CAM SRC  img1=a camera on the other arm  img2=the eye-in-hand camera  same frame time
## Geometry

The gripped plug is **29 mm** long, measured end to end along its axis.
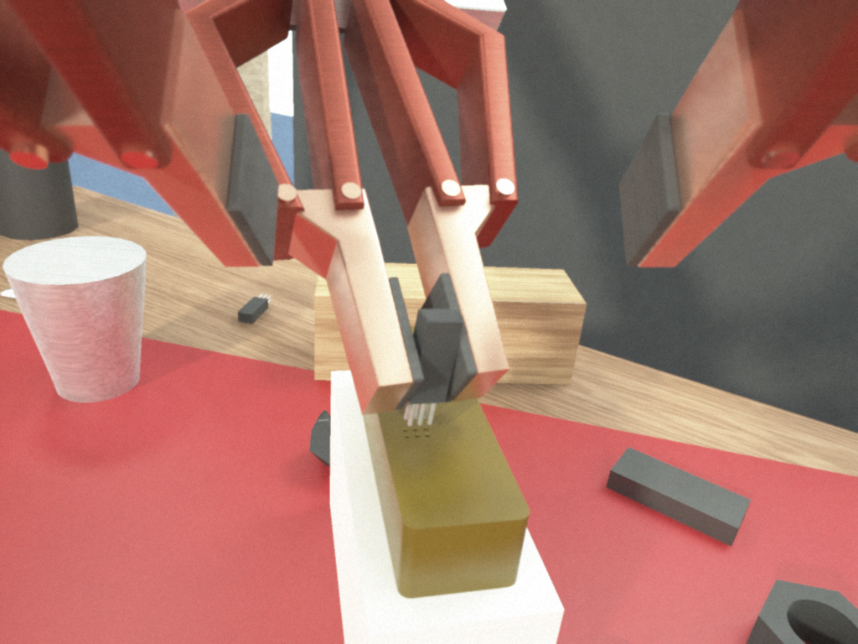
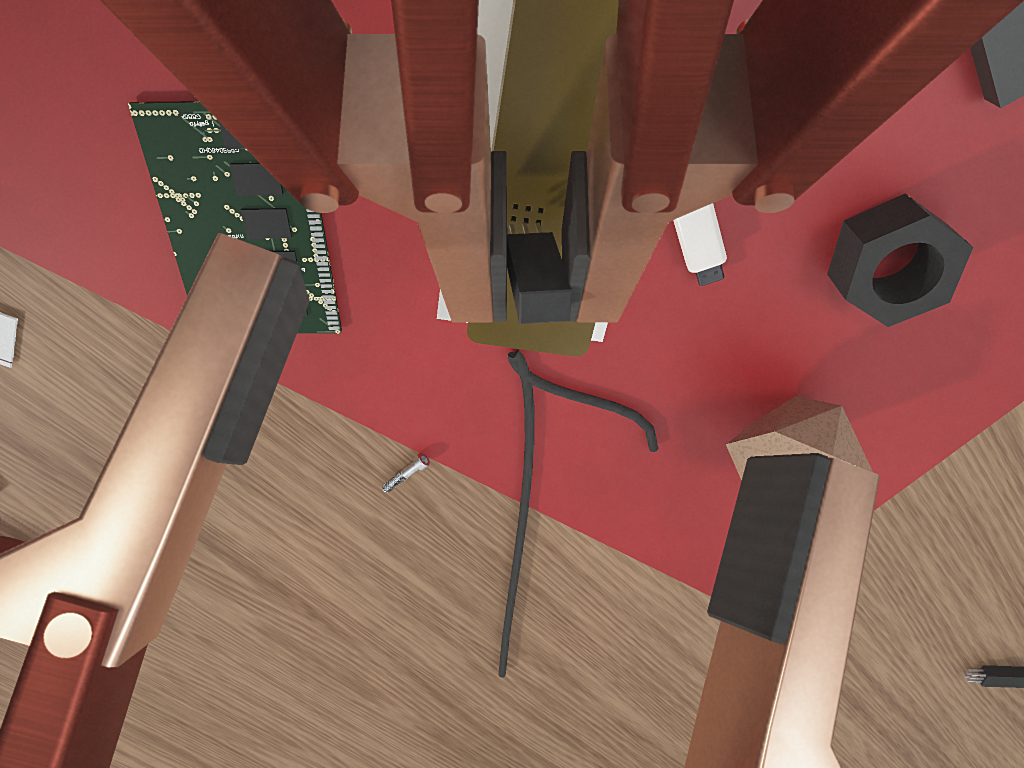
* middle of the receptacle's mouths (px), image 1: (416, 432)
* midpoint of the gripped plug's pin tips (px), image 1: (417, 421)
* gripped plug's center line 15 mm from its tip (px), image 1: (429, 367)
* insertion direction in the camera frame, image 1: [-0.08, 0.89, 0.45]
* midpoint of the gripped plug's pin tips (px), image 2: (524, 231)
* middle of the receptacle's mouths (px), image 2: (527, 214)
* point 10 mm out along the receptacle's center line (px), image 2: (528, 236)
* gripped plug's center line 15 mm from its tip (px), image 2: (534, 268)
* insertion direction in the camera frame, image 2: [0.00, -0.59, 0.81]
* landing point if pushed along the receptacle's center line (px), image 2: (524, 221)
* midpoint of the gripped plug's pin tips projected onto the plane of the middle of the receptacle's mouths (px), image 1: (416, 436)
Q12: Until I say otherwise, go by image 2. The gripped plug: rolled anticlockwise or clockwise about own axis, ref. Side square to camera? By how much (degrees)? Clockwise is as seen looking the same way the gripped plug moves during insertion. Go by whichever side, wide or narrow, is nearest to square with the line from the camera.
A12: 14.8 degrees clockwise
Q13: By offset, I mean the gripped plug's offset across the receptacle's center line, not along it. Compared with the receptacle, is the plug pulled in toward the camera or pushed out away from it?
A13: Pushed out
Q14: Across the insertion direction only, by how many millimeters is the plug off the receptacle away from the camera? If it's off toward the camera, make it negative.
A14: +1 mm
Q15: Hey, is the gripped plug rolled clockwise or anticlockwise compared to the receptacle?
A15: anticlockwise
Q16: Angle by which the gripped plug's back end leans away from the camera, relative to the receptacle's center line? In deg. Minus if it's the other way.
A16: +1.5
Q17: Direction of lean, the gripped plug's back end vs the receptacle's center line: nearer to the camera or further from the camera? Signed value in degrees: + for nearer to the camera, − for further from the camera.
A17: -1.5
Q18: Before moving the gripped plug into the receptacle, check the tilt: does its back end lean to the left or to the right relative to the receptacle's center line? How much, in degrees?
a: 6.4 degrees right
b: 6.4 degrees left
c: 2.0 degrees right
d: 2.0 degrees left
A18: a
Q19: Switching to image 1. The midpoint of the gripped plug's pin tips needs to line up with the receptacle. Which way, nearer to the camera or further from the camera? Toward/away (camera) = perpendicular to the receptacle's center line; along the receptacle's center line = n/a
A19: further
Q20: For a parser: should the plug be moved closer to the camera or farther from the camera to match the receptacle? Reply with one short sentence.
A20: It should be moved farther from the camera.
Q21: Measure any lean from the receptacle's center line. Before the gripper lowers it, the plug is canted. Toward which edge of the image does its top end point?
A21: Right
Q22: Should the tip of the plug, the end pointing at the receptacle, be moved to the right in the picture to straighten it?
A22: Yes
